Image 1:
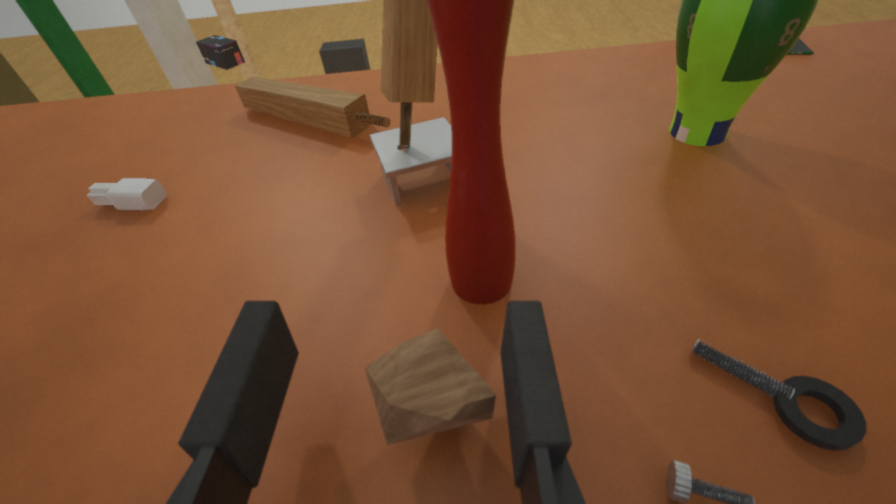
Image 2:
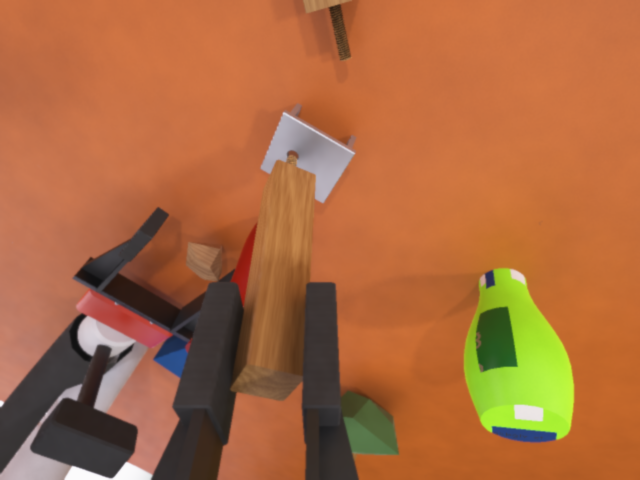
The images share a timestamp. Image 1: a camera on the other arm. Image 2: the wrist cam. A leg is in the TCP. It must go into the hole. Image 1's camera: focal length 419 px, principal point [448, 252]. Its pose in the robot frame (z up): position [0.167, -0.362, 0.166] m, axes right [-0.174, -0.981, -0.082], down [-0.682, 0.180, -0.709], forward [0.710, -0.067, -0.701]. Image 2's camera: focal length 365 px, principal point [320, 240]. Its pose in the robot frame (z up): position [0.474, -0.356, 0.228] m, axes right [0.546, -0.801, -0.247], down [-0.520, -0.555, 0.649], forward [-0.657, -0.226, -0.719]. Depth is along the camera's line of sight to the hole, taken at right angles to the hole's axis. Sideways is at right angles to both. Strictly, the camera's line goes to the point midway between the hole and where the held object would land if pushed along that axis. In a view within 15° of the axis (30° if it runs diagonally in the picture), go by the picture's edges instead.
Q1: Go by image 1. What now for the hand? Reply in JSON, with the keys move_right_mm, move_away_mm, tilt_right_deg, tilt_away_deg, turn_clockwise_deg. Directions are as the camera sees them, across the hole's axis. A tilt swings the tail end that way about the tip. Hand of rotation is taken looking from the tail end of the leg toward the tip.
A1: {"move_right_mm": -0.8, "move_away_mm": 1.0, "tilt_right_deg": -12, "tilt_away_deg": -8, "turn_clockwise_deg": 0}
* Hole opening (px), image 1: [403, 146]
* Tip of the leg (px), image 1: [404, 144]
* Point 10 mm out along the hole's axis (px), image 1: [400, 128]
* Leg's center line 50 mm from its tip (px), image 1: [409, 32]
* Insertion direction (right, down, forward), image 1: [0.08, 0.71, 0.70]
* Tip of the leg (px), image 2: [291, 159]
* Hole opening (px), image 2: [292, 156]
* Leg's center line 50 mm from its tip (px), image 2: [285, 216]
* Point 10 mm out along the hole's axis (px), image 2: [286, 165]
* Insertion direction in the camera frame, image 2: [0.25, -0.65, 0.72]
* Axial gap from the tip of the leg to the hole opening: 1.8 mm
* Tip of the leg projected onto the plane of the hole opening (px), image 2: [292, 158]
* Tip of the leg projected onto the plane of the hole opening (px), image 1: [405, 147]
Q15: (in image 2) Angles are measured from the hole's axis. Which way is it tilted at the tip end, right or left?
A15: left
